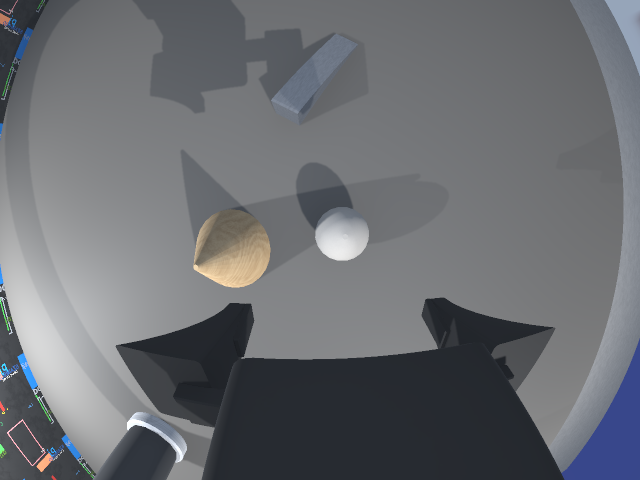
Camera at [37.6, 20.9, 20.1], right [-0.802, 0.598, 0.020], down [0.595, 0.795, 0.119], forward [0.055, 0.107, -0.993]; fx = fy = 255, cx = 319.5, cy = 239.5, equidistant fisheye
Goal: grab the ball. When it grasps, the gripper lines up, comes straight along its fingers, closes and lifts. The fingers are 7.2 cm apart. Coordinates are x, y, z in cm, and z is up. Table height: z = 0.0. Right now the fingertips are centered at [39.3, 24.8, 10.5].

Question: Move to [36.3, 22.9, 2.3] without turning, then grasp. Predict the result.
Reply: It's held firmly, and lifts cleanly.

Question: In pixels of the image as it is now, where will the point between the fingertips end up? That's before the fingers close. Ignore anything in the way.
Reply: [347, 222]

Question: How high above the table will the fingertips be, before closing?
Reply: 2.3 cm

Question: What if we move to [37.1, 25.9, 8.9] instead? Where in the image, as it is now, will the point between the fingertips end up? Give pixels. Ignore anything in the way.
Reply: [387, 290]

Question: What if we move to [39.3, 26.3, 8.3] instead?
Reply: [353, 317]
